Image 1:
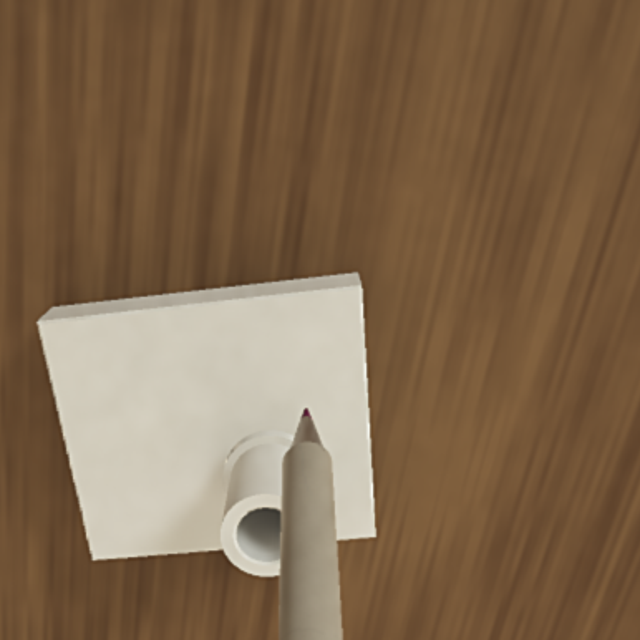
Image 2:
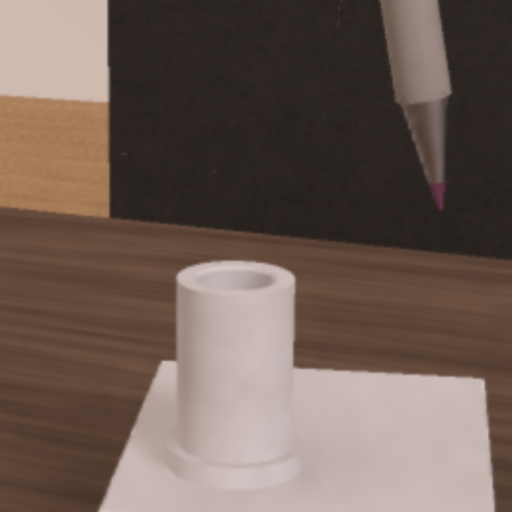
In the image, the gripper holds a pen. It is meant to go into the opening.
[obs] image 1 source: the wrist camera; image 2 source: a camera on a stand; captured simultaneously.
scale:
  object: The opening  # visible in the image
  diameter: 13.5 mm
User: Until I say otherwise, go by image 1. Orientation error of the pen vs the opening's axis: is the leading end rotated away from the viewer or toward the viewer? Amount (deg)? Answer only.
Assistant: 10° toward
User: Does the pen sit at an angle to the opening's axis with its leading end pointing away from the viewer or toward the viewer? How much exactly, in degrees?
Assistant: 10° toward
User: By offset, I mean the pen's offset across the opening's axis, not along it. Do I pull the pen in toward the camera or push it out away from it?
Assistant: Push it out away from the camera, 34.8 mm.
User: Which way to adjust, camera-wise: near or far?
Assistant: Far.
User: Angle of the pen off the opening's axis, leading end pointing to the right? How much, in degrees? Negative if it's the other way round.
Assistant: -1
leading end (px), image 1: (306, 409)
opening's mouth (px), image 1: (266, 536)
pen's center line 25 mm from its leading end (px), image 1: (307, 485)
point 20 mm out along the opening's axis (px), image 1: (262, 580)
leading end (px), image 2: (440, 209)
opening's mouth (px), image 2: (235, 277)
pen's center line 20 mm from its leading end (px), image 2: (422, 87)
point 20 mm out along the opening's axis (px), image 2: (236, 166)
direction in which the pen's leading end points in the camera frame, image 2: [0.21, 0.95, 0.21]
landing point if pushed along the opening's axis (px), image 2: (436, 307)
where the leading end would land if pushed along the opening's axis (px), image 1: (305, 383)
